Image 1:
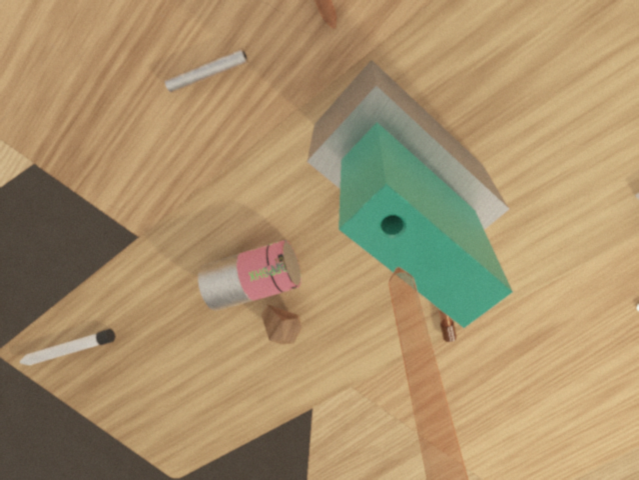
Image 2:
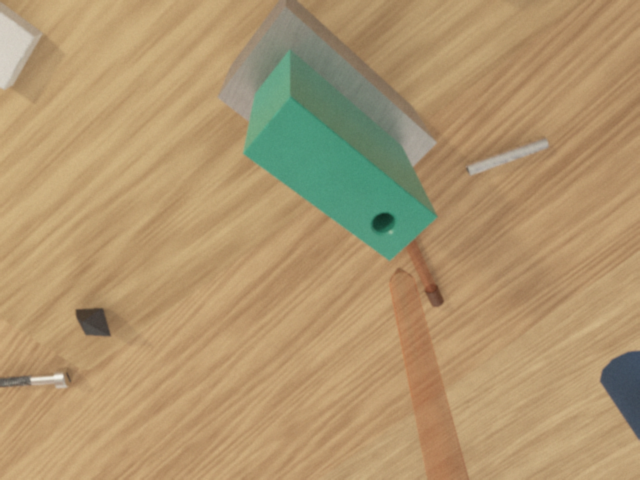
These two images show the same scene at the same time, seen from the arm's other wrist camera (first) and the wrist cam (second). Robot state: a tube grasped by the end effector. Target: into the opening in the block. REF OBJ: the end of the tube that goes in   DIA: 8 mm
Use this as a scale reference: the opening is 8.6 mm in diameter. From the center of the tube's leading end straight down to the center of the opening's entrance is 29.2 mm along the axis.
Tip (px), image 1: [398, 269]
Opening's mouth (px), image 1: [392, 226]
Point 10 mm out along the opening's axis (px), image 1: [394, 239]
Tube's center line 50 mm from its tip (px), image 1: [426, 389]
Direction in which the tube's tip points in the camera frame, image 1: [0.00, -0.52, 0.86]
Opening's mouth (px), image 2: [384, 224]
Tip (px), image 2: [399, 269]
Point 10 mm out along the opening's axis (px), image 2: [388, 238]
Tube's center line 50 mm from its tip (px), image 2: [427, 389]
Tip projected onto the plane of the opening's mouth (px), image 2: [384, 224]
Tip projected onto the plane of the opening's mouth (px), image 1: [391, 225]
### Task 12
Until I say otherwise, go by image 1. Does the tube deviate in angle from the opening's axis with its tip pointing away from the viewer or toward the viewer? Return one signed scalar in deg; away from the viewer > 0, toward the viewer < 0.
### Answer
-1
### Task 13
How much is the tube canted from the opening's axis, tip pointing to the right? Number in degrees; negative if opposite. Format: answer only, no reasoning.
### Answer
-3
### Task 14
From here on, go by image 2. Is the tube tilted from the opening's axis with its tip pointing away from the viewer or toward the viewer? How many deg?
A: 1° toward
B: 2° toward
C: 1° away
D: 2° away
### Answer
D
